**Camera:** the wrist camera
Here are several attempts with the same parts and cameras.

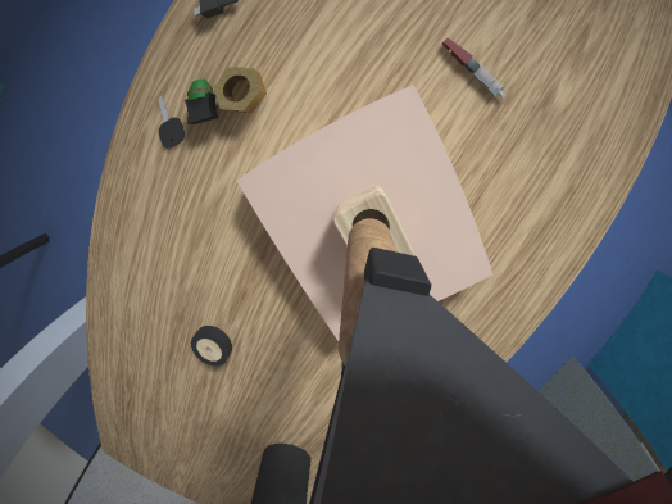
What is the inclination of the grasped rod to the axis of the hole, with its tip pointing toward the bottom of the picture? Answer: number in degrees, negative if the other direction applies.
0.0
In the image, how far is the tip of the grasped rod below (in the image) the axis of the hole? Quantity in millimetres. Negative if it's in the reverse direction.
-1
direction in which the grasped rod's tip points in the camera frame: [-0.01, -0.41, 0.91]

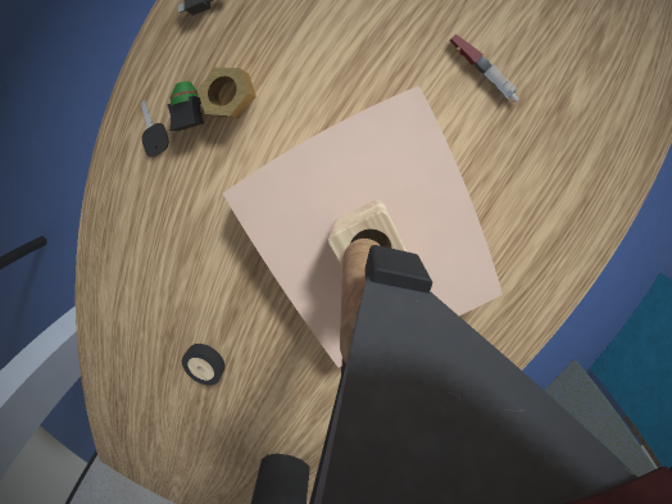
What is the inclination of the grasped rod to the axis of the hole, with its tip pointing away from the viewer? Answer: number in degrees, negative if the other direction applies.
7.3
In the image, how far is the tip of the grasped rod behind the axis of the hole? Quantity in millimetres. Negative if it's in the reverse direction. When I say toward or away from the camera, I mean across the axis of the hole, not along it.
5
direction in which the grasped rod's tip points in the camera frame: [-0.04, -0.29, 0.96]

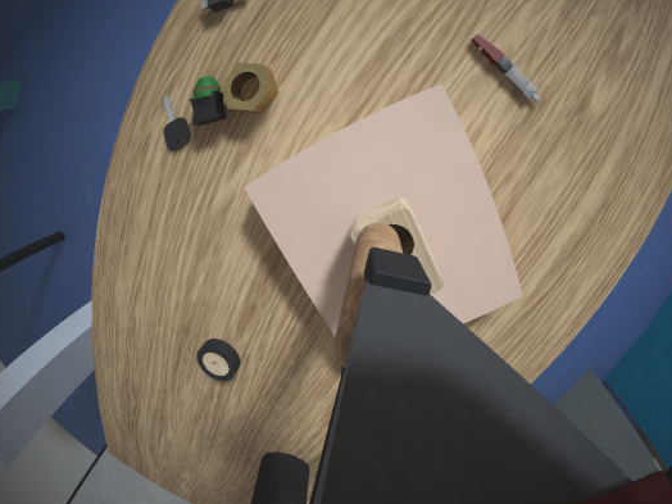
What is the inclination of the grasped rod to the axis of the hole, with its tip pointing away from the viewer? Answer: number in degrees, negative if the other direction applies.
0.7
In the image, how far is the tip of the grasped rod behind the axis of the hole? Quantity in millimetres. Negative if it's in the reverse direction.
-2
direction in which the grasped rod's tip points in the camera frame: [0.05, -0.38, 0.92]

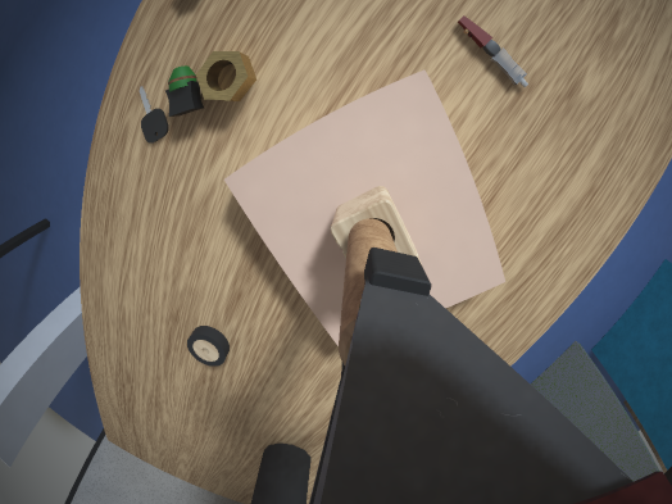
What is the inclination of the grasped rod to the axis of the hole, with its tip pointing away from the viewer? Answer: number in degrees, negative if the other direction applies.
5.0
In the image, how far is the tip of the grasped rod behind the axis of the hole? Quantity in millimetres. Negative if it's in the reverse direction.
-1
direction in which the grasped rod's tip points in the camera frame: [-0.01, -0.41, 0.91]
